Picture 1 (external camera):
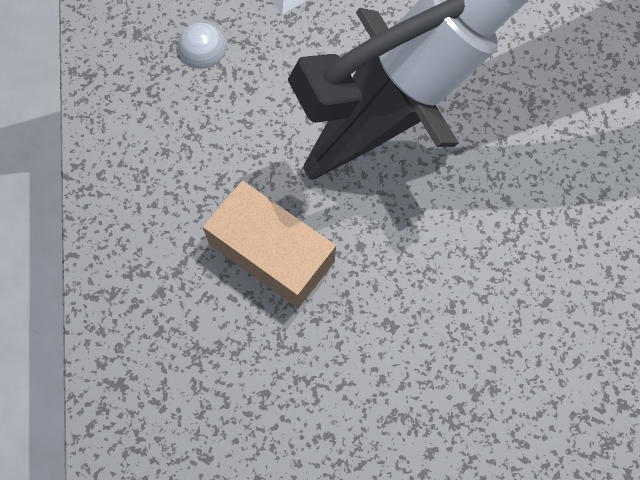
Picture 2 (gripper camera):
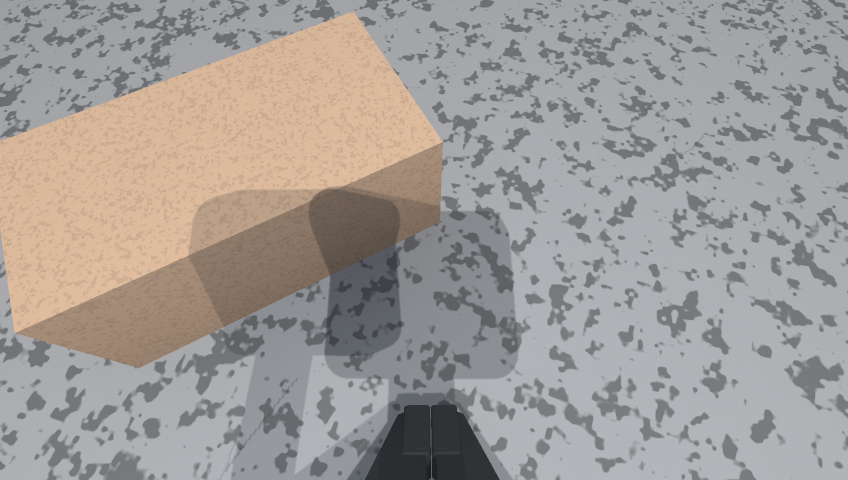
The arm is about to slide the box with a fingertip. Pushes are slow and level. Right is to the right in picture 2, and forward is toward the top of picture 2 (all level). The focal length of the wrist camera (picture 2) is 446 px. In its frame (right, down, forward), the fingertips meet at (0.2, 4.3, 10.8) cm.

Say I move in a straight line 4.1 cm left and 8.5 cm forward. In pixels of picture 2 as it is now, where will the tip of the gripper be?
(302, 136)

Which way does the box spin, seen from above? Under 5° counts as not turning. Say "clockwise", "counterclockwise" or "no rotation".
counterclockwise
